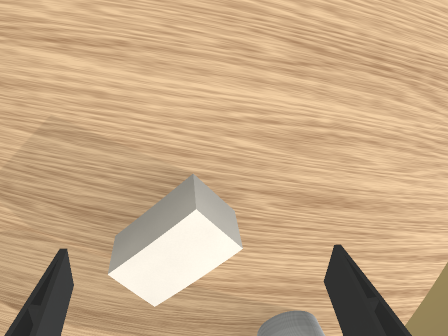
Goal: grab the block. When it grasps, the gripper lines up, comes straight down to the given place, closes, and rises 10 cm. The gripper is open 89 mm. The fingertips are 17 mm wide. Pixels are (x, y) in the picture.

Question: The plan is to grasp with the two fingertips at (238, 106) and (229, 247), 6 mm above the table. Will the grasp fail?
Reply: Yes.
